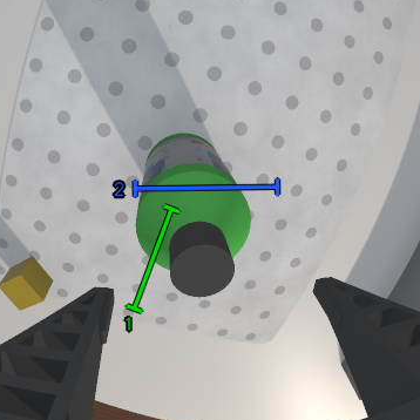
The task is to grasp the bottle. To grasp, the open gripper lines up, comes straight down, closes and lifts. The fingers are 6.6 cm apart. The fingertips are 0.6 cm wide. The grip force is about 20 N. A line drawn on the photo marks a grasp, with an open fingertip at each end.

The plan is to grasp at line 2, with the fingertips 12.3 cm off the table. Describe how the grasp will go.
The fingers miss it, and close on air.
